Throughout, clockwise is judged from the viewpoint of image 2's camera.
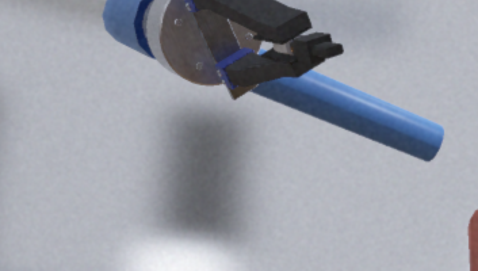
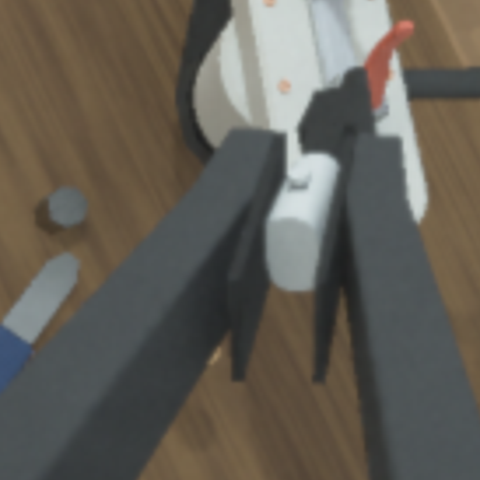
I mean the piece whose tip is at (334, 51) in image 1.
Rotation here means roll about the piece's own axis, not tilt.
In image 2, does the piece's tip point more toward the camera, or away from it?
Away

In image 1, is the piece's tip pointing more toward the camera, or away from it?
Toward

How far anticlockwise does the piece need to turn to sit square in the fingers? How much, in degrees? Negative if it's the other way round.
-10
